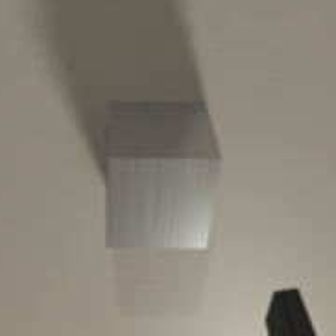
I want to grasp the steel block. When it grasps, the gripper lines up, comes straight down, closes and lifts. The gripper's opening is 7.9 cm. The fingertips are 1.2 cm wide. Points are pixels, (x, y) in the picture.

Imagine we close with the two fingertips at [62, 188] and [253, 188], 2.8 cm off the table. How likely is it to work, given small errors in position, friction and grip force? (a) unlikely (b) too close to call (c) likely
c
